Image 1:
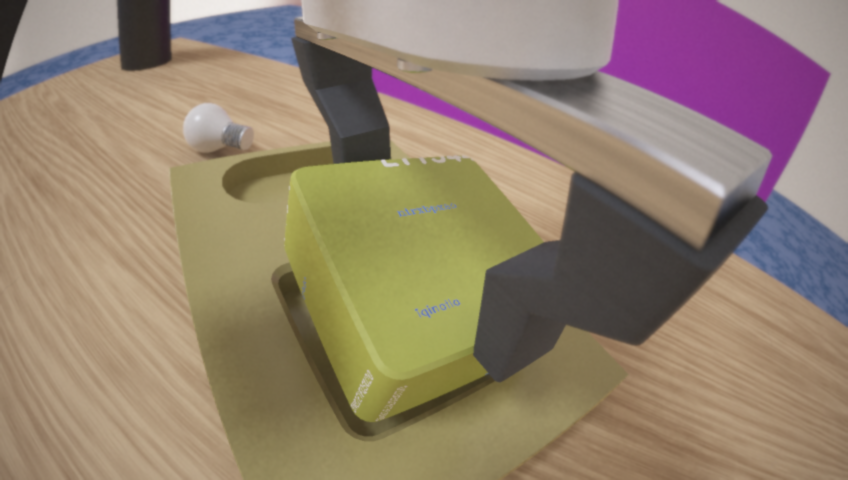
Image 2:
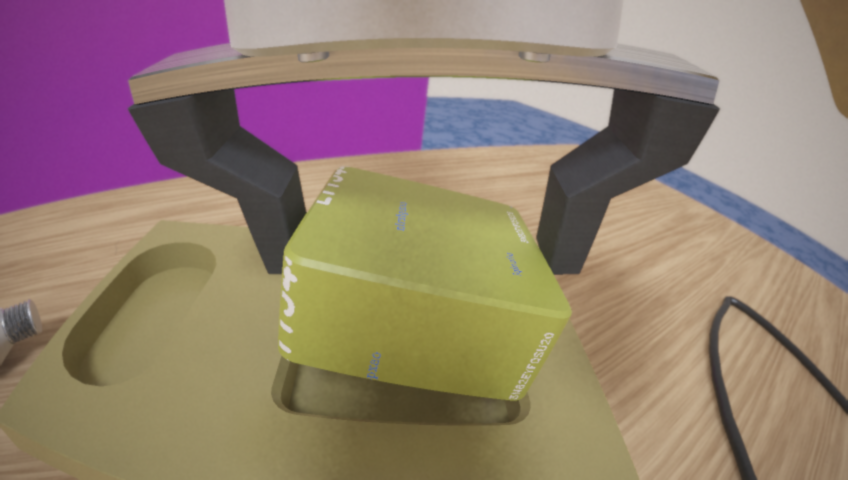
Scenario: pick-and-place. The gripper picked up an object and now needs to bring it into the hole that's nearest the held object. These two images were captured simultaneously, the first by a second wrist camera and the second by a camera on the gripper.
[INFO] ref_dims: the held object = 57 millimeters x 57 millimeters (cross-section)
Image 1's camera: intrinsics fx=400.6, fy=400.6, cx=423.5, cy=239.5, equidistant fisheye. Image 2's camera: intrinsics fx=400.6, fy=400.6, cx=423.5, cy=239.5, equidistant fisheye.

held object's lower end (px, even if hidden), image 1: (410, 297)
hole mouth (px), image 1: (402, 312)
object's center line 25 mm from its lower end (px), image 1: (441, 235)
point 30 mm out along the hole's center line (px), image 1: (422, 231)
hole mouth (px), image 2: (403, 330)
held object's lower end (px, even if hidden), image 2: (408, 309)
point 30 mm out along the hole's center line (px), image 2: (413, 235)
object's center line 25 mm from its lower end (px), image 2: (432, 226)
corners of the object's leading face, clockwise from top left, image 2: (327, 240), (489, 275), (523, 401), (278, 358)
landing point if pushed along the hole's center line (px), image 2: (405, 328)
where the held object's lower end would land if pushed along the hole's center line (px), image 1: (406, 313)
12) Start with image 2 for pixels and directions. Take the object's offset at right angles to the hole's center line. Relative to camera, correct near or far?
Near
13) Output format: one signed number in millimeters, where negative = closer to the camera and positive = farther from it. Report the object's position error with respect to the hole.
1
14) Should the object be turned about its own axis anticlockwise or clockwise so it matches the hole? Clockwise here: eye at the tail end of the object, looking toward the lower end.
anticlockwise
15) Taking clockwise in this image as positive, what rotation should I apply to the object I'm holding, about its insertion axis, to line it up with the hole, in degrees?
-2°
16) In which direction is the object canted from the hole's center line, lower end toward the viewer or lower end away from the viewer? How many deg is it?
toward, 3°
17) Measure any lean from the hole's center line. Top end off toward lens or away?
away
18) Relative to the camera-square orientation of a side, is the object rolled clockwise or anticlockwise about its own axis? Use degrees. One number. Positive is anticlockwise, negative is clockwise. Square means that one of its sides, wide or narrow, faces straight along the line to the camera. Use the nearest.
8
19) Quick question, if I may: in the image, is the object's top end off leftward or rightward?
It is off 8° rightward.
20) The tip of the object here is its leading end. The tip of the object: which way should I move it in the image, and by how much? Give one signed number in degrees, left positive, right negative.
-8°
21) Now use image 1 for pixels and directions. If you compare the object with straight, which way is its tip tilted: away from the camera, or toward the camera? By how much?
Away from the camera, 4 degrees
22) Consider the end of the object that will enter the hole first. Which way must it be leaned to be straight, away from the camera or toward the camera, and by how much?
Toward the camera, 4°
